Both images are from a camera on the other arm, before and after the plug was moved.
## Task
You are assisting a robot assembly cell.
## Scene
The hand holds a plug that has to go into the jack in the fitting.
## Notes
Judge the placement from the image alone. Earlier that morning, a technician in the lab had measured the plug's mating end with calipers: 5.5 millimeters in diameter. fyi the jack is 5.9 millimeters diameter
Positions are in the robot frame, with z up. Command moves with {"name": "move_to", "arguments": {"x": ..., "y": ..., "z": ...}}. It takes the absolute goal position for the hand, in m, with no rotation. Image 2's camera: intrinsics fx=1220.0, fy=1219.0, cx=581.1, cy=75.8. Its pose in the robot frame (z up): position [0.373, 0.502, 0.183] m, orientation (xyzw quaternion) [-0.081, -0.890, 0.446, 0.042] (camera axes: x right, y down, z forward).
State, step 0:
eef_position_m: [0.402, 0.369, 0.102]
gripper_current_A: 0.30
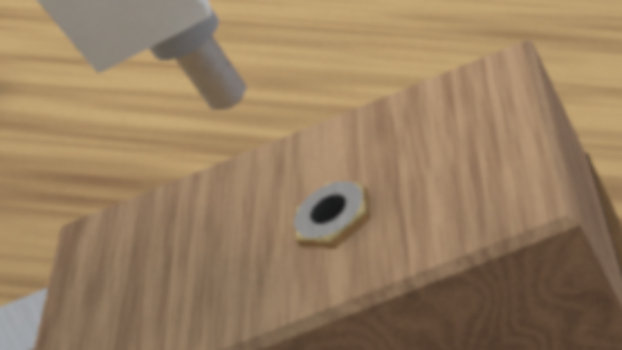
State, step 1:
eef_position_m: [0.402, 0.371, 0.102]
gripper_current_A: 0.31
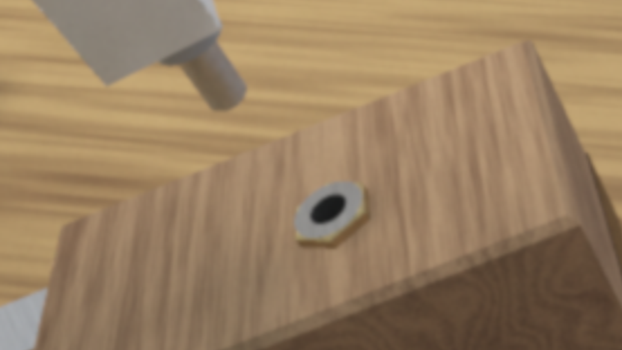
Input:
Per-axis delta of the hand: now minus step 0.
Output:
[0.000, 0.002, 0.000]

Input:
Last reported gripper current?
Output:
0.31 A

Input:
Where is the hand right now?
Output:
[0.402, 0.371, 0.102]

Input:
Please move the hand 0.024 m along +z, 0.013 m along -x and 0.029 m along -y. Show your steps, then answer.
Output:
Now at [0.402, 0.371, 0.102]
Move by [-0.013, -0.029, 0.024]
x: 0.402 - 0.013 = 0.389
y: 0.371 - 0.029 = 0.342
z: 0.102 + 0.024 = 0.126
Answer: {"name": "move_to", "arguments": {"x": 0.389, "y": 0.342, "z": 0.126}}
